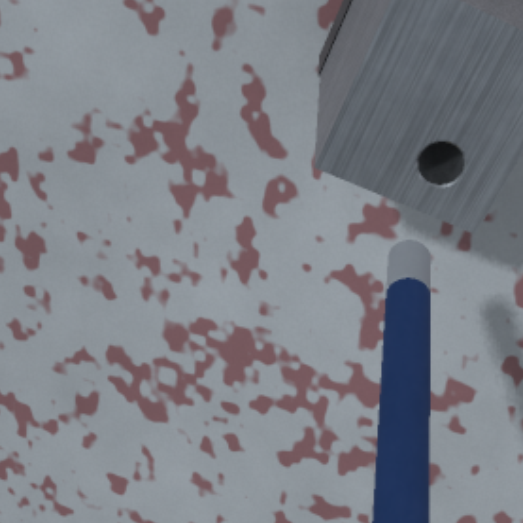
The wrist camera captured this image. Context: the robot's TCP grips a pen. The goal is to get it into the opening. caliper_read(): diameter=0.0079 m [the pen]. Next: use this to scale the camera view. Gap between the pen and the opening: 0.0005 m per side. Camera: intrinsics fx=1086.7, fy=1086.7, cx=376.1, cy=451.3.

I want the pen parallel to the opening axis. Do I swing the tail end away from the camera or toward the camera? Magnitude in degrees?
Toward, 1°
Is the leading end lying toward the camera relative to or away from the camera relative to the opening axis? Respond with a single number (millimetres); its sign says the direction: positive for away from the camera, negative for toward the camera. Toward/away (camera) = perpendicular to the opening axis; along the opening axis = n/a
8.0
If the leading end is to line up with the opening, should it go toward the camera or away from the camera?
Toward
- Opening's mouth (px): (441, 164)
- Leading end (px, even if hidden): (409, 255)
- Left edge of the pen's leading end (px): (393, 256)
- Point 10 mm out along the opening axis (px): (444, 189)
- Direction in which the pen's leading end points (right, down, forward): [0.04, -0.68, 0.73]
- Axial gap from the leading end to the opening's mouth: 18.5 mm
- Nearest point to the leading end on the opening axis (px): (447, 211)
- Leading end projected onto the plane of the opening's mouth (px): (406, 206)
